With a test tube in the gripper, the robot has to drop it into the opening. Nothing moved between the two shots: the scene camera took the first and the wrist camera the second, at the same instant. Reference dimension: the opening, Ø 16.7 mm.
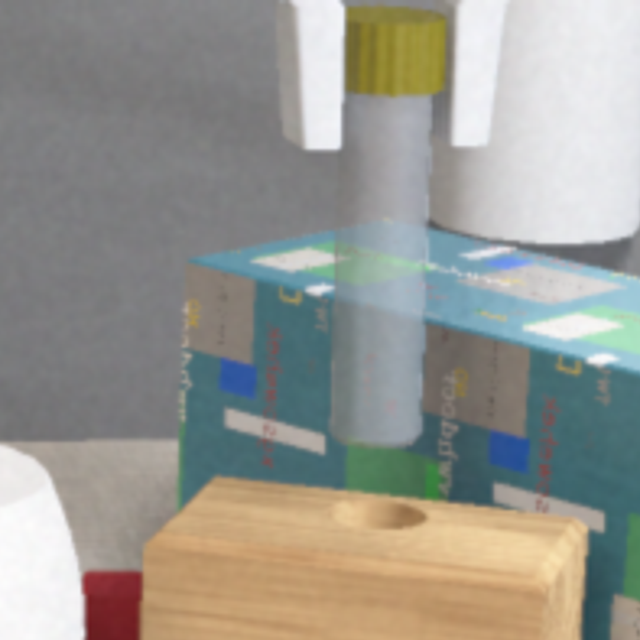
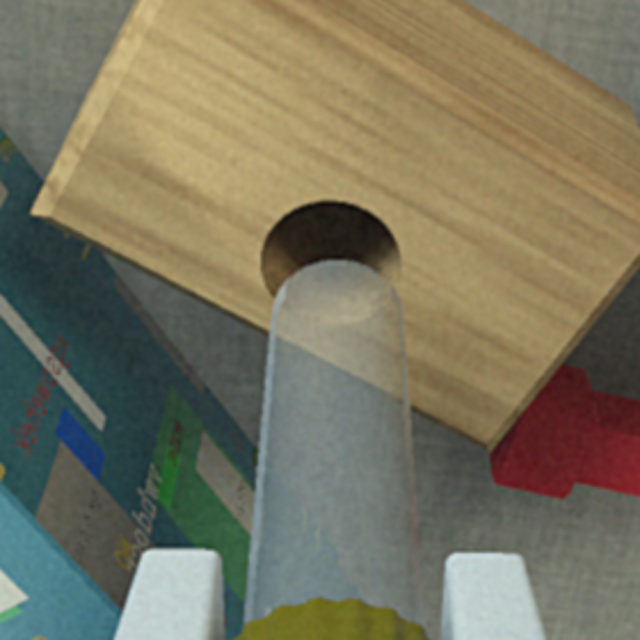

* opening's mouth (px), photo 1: [376, 514]
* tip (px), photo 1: [375, 437]
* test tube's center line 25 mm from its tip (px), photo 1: [379, 285]
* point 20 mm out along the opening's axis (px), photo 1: [382, 395]
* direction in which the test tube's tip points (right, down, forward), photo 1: [-0.04, 0.93, 0.36]
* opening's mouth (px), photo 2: [331, 265]
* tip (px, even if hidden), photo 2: [338, 315]
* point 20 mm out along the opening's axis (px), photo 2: [325, 352]
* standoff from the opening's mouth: 13.2 mm
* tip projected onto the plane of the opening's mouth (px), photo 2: [340, 259]
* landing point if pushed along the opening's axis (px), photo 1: [370, 516]
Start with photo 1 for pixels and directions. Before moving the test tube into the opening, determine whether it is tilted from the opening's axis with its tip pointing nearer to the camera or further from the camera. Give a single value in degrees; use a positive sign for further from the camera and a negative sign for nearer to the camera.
-0.2
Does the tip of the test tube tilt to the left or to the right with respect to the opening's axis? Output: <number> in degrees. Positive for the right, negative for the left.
+1.2
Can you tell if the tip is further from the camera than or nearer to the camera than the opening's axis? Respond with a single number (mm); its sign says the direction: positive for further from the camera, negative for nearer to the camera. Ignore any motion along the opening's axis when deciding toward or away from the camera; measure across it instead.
-1.1
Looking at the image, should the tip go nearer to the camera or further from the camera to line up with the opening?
further
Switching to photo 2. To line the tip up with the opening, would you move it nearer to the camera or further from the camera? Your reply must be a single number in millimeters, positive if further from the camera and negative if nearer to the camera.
+0.8
